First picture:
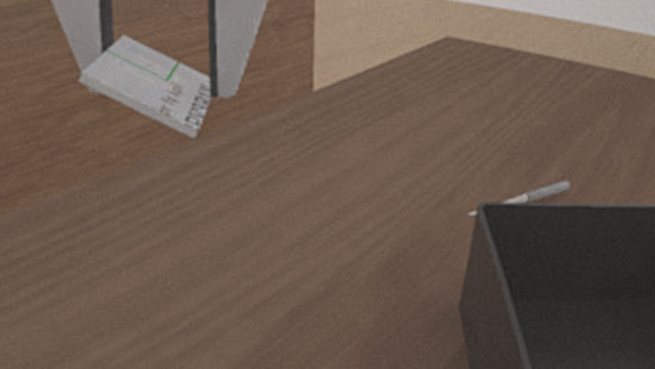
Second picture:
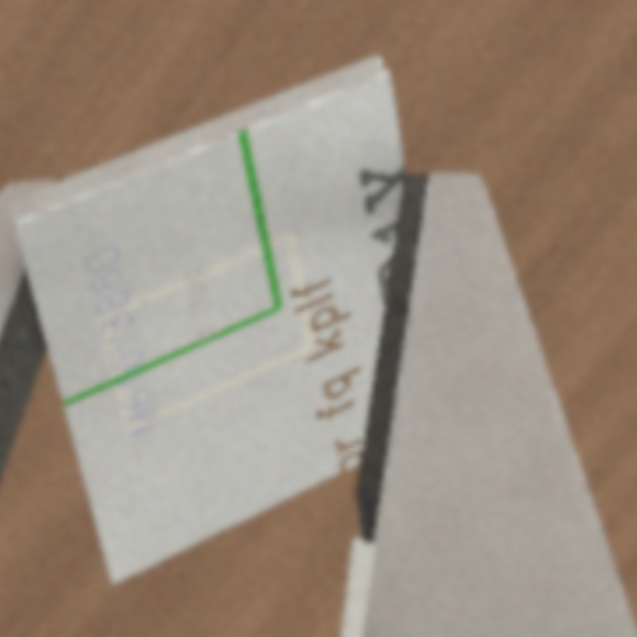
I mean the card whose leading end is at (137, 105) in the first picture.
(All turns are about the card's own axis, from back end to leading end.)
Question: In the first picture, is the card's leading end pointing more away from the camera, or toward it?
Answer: Toward

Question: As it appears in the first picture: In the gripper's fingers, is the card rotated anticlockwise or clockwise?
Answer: Clockwise
